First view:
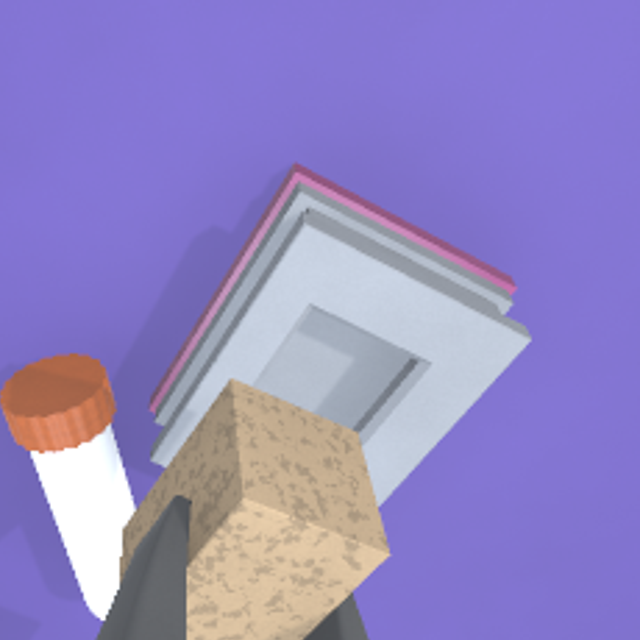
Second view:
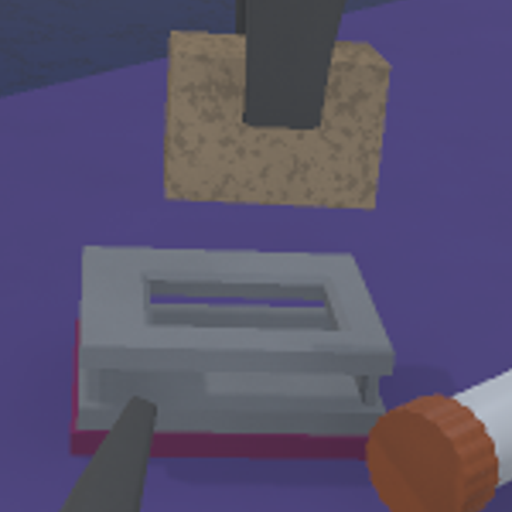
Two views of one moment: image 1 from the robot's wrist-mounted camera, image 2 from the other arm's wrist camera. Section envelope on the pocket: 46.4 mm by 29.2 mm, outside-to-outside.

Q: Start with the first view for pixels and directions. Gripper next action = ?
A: Swing the held workpiece's back end 4° left and 3° toward the camera, pivoting on its leading end. Move the held workpiece 17.9 mm right and 11.7 mm away from the camera. Then guide it straight in.
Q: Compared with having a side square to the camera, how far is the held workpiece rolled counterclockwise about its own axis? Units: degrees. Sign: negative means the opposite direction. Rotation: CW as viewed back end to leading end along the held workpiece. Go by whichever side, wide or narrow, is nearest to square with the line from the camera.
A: -35
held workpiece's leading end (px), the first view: (233, 482)
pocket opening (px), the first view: (312, 411)
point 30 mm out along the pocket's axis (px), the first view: (321, 495)
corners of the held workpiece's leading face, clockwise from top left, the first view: (231, 376), (357, 431), (236, 569), (121, 528)
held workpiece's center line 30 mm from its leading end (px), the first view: (244, 601)
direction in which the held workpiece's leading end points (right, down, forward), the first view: [-0.01, -0.64, 0.77]
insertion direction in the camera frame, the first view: [0.07, -0.60, 0.79]
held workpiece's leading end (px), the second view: (264, 187)
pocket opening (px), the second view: (243, 299)
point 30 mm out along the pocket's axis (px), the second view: (252, 187)
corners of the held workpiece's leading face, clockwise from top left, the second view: (163, 166), (354, 176), (374, 210), (165, 199)
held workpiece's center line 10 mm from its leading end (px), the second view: (268, 144)
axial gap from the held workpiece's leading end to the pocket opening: 37.8 mm
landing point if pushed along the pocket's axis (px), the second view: (251, 337)
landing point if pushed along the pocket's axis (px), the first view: (234, 376)
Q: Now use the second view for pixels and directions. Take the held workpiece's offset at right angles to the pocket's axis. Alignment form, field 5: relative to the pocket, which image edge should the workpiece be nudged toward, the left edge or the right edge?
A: Left edge
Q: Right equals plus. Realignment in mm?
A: -2.9 mm
